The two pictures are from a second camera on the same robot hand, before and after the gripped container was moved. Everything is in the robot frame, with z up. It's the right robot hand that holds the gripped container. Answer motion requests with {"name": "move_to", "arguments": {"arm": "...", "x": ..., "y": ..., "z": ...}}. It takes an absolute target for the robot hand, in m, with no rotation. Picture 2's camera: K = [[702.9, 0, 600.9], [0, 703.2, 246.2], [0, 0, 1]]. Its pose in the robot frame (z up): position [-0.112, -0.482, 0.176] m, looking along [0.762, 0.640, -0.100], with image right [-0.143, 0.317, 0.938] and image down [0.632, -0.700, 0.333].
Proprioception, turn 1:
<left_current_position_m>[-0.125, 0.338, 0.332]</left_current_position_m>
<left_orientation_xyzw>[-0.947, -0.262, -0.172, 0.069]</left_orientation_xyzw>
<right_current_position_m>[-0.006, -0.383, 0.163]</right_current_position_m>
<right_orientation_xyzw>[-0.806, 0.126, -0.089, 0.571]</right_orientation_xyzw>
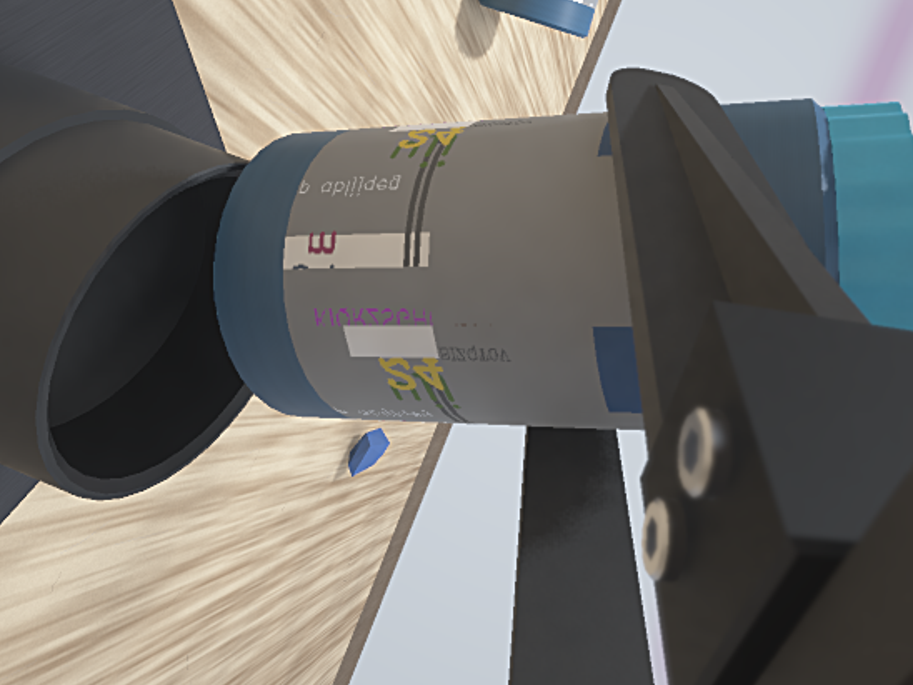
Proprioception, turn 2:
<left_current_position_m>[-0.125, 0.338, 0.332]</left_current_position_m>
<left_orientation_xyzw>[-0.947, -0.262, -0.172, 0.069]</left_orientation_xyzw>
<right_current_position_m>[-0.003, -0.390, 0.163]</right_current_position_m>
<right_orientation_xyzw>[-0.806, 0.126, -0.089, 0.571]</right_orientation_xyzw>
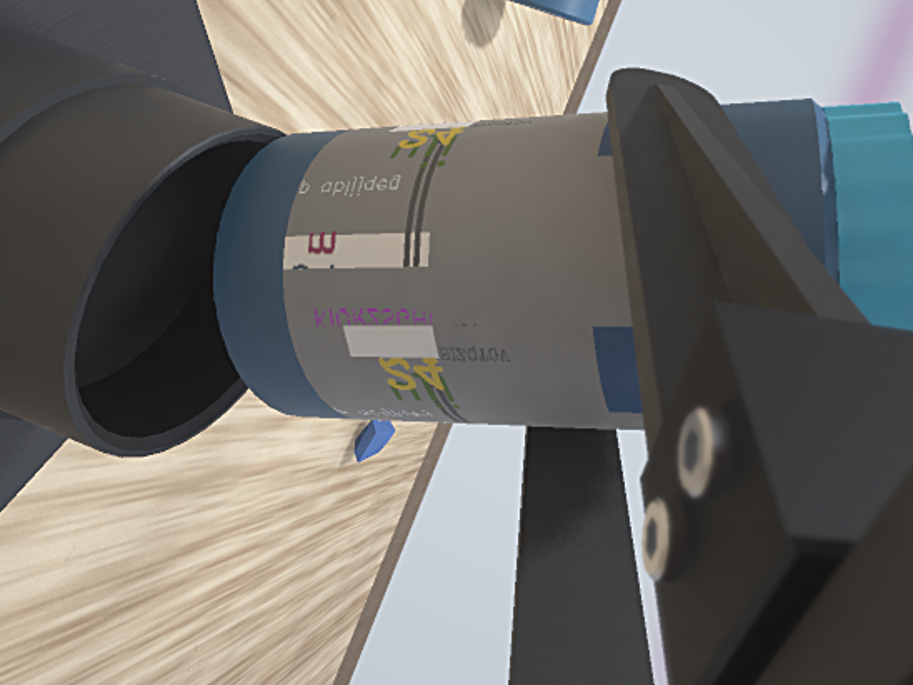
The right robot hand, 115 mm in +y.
{"name": "move_to", "arguments": {"arm": "right", "x": -0.003, "y": -0.275, "z": 0.163}}
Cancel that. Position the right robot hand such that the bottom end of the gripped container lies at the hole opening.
{"name": "move_to", "arguments": {"arm": "right", "x": -0.007, "y": -0.404, "z": 0.152}}
